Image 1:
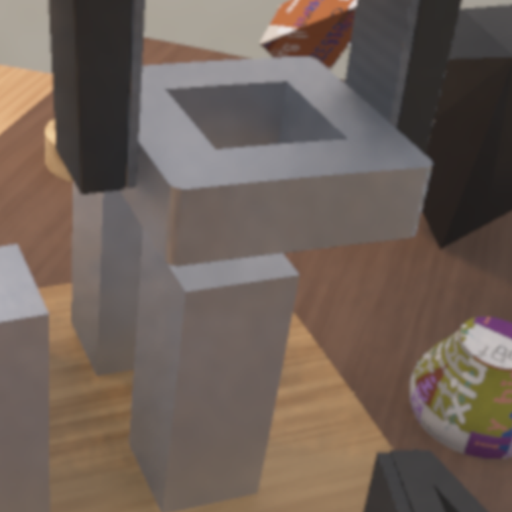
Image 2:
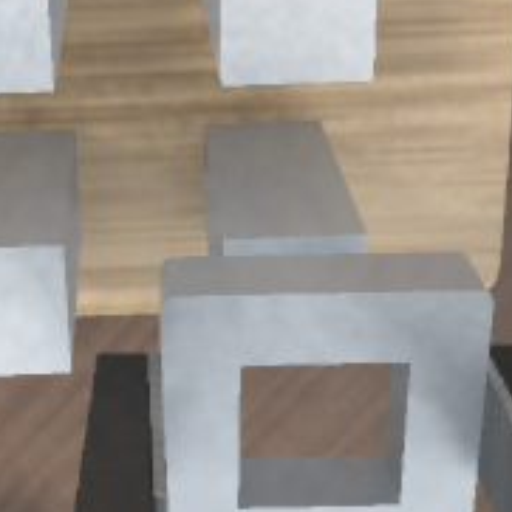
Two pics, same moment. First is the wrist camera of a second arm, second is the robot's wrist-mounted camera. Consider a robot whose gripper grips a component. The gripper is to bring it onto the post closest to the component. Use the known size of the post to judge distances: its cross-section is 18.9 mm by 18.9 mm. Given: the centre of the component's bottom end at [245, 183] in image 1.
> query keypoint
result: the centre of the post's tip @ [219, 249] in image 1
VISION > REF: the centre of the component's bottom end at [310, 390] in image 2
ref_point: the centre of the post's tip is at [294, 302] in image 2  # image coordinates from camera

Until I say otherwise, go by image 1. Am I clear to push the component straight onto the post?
Not yet. Move the component 2.7 mm to the left and 4.5 mm away from the viewer. Then push it straight on.

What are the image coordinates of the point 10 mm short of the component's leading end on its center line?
[253, 121]

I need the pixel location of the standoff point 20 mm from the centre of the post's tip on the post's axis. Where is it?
[232, 136]

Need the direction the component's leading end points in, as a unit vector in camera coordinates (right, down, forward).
[-0.02, 0.73, 0.68]

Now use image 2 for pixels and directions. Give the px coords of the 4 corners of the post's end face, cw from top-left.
[223, 239], [367, 234], [363, 362], [224, 367]

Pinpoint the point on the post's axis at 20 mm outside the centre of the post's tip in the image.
[313, 373]

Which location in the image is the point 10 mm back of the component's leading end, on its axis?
[320, 430]

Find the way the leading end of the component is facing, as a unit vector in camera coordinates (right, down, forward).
[-0.03, -0.41, 0.91]

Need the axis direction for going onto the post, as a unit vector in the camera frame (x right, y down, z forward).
[-0.03, -0.41, 0.91]

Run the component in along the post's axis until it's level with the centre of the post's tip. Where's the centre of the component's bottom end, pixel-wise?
[296, 336]

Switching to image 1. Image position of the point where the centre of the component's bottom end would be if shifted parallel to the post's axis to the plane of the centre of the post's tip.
[234, 267]
